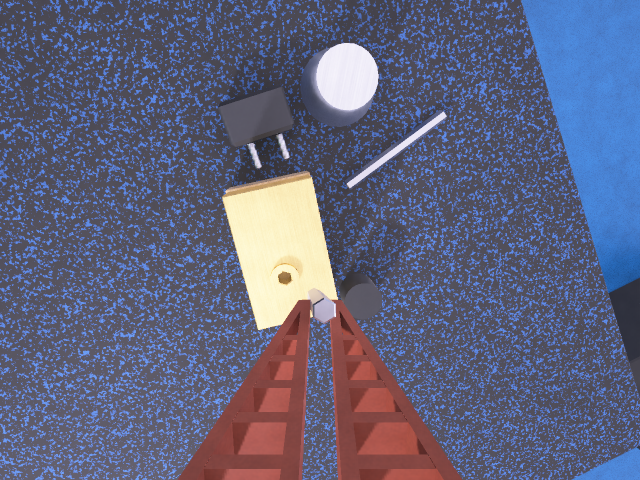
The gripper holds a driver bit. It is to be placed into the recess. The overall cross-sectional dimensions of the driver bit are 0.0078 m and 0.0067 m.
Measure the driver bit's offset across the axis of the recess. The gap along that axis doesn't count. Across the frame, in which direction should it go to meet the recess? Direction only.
left

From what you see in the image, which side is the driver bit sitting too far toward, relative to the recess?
The right

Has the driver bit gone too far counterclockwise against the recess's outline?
No

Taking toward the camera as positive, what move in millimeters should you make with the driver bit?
2.3 mm

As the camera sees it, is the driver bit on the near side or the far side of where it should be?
the far side

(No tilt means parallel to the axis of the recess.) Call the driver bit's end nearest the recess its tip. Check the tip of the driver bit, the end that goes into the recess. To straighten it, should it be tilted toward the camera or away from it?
Toward the camera

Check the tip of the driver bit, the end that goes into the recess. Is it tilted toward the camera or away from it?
Away from it

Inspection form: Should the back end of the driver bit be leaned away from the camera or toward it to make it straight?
The back end should be leaned 18° away from the camera.
